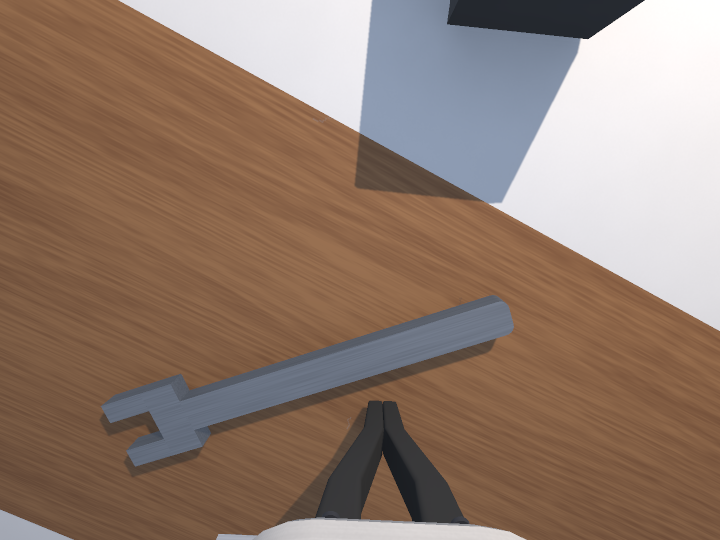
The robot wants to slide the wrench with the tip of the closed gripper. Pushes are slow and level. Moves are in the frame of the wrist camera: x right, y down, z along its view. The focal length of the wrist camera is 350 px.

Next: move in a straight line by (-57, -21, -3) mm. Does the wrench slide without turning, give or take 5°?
Yes.

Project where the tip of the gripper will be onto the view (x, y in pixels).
(260, 373)

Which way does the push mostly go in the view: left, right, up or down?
left
